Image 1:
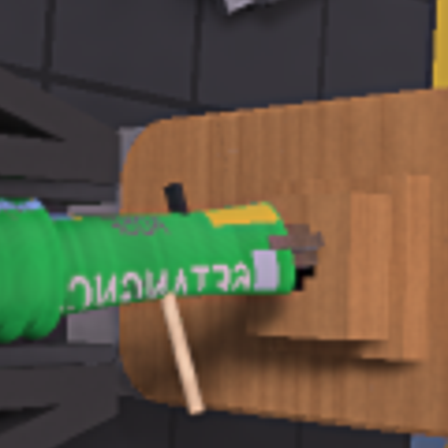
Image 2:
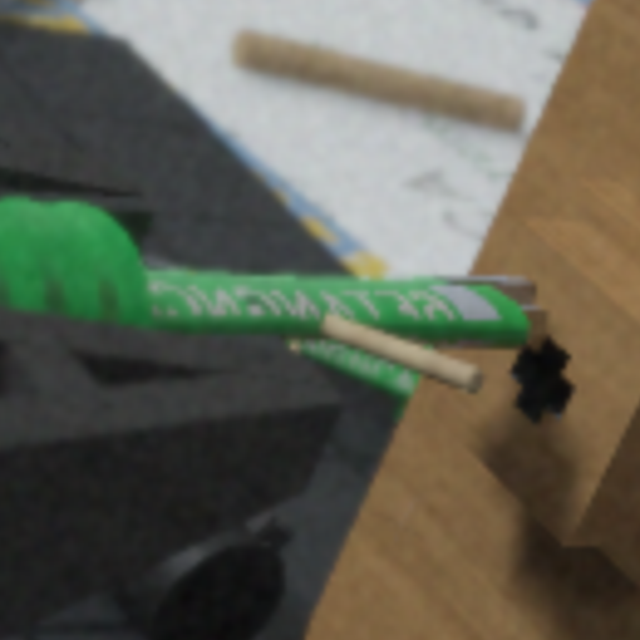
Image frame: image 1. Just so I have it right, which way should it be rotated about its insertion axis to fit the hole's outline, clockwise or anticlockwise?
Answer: Clockwise

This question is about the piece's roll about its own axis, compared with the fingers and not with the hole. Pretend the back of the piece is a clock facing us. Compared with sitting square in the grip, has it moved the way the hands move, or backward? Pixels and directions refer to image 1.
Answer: It has moved backward, 18°.

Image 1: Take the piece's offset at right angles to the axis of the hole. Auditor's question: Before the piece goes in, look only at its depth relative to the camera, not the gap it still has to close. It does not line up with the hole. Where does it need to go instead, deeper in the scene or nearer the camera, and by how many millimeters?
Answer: Deeper in the scene, 3.5 mm

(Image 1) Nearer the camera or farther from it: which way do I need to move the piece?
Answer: Farther from it.

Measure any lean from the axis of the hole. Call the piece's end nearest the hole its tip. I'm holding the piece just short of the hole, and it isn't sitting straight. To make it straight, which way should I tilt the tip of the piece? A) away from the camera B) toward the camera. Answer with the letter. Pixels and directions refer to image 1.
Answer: B

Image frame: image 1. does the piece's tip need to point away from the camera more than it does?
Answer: no

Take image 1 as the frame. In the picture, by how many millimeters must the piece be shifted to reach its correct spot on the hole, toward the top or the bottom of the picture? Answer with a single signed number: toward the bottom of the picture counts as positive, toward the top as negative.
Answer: +2.1 mm

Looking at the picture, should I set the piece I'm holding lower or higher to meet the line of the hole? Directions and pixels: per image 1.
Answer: lower

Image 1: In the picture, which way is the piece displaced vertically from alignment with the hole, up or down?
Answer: Up

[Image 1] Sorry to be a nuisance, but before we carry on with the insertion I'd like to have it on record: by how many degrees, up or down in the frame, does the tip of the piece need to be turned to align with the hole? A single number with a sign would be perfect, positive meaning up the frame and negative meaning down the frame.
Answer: -4°

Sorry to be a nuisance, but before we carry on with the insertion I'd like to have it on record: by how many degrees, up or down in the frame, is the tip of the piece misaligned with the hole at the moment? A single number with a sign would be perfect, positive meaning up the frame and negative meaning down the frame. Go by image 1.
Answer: +4°
